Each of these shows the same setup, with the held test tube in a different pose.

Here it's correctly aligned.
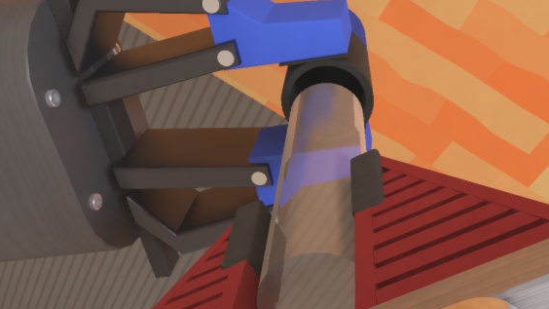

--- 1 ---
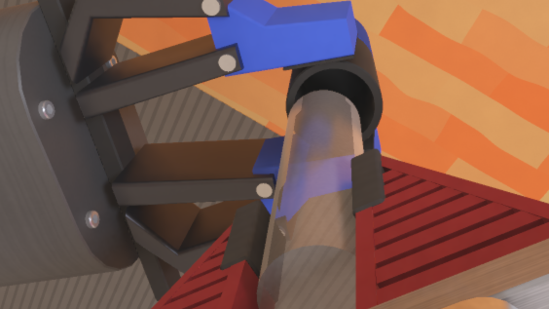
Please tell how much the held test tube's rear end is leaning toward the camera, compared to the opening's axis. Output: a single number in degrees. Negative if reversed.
0.0
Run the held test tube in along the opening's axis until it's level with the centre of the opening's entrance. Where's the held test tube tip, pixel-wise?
[324, 120]

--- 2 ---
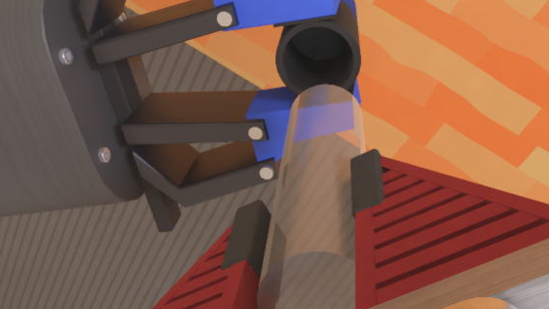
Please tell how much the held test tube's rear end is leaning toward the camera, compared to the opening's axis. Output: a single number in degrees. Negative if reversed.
0.5
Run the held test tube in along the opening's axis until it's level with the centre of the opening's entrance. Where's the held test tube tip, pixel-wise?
[327, 79]

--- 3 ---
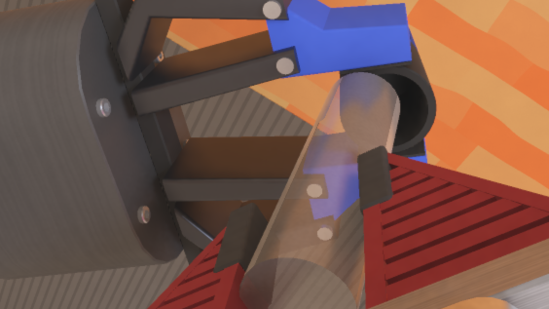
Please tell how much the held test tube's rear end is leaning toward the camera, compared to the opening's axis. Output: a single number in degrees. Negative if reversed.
-2.1
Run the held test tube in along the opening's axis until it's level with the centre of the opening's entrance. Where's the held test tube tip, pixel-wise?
[363, 100]

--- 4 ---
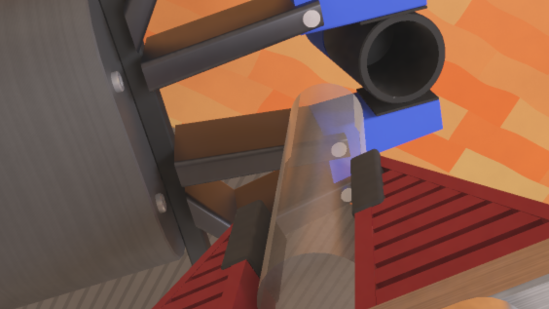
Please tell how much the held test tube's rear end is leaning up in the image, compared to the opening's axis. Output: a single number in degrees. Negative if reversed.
-3.6
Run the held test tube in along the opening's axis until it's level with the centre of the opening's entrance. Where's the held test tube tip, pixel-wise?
[322, 111]

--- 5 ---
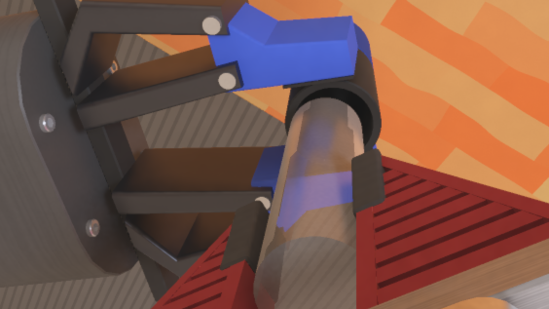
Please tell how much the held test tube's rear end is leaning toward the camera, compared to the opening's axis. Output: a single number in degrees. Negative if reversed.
5.8
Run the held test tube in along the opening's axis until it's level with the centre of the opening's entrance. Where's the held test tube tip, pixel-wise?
[326, 129]

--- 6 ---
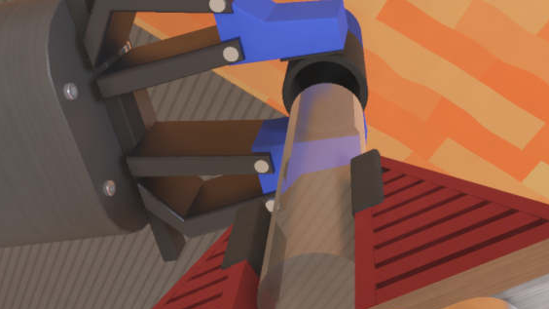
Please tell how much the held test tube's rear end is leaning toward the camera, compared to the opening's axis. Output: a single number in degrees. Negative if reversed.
0.0
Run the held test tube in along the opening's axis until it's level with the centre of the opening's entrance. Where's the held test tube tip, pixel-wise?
[328, 85]

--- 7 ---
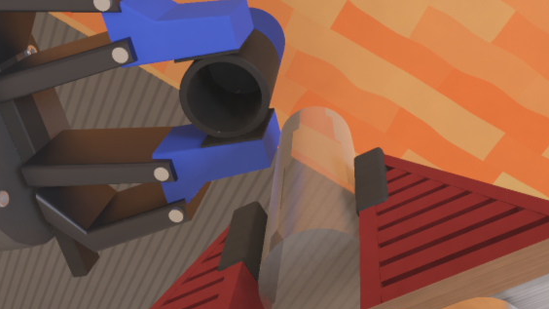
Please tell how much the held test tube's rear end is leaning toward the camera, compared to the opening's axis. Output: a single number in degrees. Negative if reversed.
6.9
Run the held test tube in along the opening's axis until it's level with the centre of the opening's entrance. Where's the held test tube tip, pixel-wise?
[316, 118]
